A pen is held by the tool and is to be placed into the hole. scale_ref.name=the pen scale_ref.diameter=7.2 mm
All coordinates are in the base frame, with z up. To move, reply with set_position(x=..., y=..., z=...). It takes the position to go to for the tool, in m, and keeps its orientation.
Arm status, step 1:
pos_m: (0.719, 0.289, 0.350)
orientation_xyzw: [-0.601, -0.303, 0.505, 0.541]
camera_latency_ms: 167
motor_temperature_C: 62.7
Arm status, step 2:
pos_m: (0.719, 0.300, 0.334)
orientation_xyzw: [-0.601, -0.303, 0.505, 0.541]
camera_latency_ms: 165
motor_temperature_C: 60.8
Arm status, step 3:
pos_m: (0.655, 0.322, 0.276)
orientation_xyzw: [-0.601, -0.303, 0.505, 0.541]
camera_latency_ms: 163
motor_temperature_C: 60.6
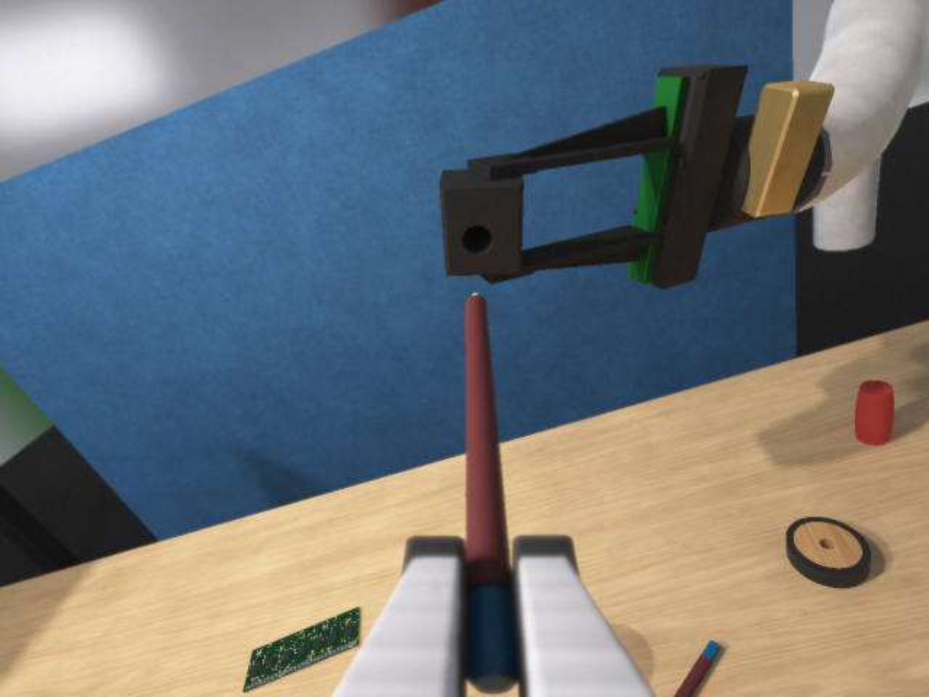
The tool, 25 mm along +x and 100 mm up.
set_position(x=0.680, y=0.322, z=0.376)
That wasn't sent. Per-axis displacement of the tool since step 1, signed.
(-0.064, 0.033, -0.074)
